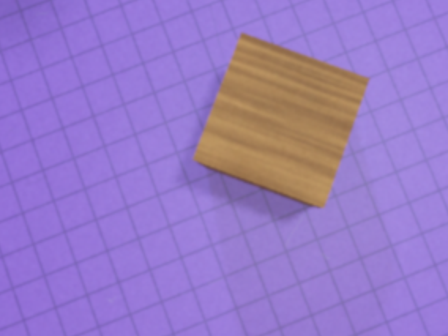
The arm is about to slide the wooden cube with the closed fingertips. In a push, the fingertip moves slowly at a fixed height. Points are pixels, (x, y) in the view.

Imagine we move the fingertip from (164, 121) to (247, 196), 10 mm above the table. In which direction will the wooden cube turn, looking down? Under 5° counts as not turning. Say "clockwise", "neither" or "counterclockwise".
counterclockwise
